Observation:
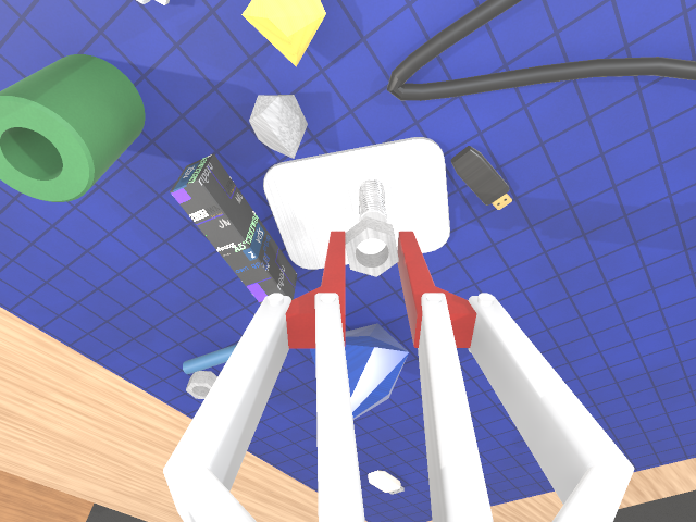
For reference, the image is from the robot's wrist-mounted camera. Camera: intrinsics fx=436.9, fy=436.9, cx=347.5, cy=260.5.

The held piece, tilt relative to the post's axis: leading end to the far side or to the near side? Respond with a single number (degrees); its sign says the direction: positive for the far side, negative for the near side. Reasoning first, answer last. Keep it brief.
If it were straight, the held piece would be seen about 37° from end-on
It's seen about 29° from end-on
Its back end leans 37 - 29 = 8° to the near side, so its leading end points to the far side
Answer: 8
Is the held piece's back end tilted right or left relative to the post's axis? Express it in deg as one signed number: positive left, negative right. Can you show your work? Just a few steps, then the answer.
Leading end at (370, 240)
10 mm back along its center line: (372, 253)
If it were straight, that would be at (371, 256)
The difference has a component of 0.8 px right
At about 2.6 px/mm, that's 0.8 / 2.6 = 0.3 mm
Its back end leans asin(0.3 / 10) = 2° that way, so its leading end points left
Answer: -2
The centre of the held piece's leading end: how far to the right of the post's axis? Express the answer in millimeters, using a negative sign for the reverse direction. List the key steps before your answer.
Leading end at (370, 240), post at (373, 222)
Gap along the axis ≈ 12.9 mm
Pushed straight on, it lands at (370, 222)
Its miss has a component of 2.8 px left
Scale that way ≈ 2.35 px/mm
Offset = 2.8 / 2.35 = 1.2 mm
Answer: -1.2
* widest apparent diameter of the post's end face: 27 px
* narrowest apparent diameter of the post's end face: 22 px
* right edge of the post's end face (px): (386, 221)
